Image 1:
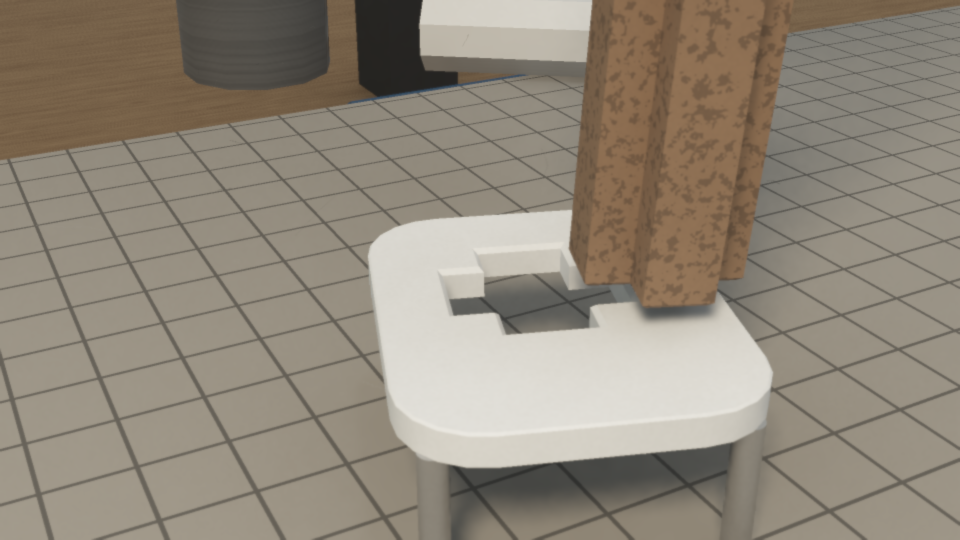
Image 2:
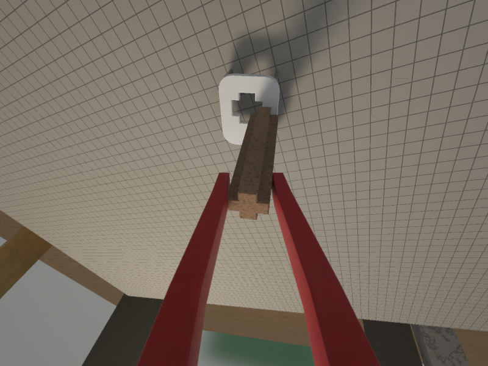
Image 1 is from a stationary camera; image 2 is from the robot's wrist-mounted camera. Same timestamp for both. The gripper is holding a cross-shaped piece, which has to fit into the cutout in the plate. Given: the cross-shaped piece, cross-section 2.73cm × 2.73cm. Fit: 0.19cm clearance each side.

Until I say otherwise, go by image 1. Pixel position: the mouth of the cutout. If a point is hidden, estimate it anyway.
(535,284)
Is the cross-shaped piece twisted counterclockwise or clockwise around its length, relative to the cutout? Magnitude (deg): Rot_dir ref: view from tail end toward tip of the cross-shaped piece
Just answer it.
0 degrees
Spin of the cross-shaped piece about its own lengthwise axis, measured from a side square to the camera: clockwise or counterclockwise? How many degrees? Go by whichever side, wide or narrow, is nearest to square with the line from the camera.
20 degrees counterclockwise
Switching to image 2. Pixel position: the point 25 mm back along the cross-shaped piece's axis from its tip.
(261,132)
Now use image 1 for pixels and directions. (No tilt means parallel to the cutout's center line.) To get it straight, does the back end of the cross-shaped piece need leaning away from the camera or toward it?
Away from the camera
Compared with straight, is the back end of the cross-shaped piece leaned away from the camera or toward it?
Toward the camera
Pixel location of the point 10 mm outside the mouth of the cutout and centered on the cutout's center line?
(536,233)
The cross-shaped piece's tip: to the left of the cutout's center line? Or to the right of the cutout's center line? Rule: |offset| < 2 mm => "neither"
right
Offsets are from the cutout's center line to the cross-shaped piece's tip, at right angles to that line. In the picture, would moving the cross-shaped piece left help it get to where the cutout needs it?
Yes
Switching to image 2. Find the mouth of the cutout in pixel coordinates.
(246,108)
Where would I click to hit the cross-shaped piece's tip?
(264,119)
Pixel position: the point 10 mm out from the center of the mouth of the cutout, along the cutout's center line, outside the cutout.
(244,113)
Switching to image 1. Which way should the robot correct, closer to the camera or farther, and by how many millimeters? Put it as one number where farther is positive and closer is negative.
+2.0 mm
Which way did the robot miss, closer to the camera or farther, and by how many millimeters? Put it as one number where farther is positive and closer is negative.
-2.0 mm
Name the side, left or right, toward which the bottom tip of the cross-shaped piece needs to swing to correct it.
right
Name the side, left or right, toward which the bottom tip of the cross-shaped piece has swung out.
left
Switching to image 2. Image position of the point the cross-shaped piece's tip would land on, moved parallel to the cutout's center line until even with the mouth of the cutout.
(265,117)
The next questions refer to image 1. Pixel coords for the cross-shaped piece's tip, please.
(653,267)
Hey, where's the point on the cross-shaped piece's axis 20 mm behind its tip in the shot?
(668,160)
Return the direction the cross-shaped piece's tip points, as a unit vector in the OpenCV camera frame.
[-0.05, 0.87, 0.48]
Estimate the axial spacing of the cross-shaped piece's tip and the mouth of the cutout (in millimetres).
5.4
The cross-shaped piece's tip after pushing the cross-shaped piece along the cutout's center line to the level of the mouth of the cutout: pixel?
(651,295)
